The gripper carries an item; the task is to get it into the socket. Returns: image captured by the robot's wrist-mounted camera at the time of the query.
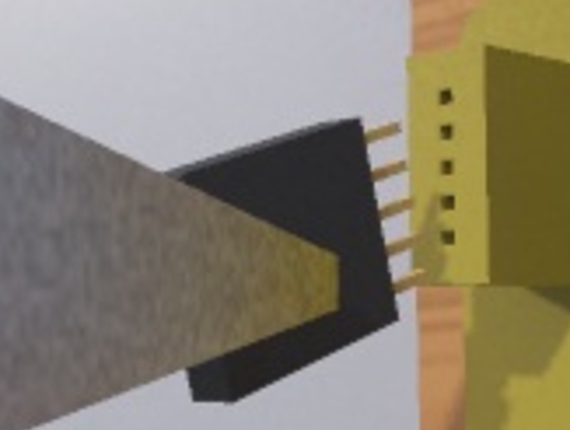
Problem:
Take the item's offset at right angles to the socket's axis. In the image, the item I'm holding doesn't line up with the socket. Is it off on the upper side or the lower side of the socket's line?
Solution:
lower

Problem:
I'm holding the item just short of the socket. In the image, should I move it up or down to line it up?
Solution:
up

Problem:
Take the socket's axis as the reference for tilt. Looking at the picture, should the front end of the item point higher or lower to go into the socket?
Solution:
lower

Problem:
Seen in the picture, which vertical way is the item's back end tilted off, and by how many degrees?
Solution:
Down, 16°

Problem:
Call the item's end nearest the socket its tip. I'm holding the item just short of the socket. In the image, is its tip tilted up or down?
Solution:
Up

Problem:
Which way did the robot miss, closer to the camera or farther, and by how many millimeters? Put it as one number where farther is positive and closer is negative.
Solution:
-3.1 mm
